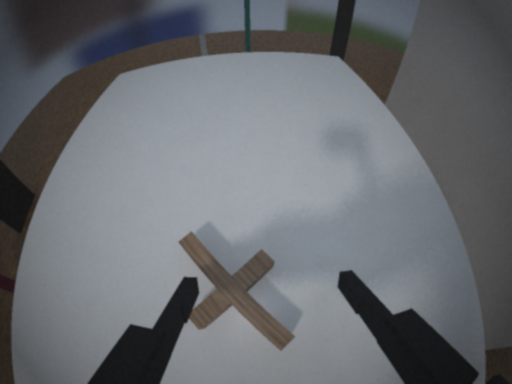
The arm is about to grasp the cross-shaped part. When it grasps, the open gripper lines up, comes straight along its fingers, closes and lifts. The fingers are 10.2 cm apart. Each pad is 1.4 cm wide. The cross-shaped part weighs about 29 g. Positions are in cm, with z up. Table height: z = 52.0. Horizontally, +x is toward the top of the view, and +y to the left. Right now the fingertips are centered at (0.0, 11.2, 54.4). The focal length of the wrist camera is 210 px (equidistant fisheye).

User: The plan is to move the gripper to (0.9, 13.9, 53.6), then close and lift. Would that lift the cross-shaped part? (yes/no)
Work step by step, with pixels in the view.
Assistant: Open fingertips: (170, 271) and (300, 272)
Their height above the table: 1.6 cm
Way in: clear.
The fingers overlap it by 1.0 cm from their tips.
They meet a corner or a slope.
That's too steep for friction to hold.
Answer: no

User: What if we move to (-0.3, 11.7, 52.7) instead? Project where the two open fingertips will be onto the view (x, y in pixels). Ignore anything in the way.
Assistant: (197, 291) and (325, 287)

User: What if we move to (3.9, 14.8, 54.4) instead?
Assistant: (162, 233) and (288, 232)
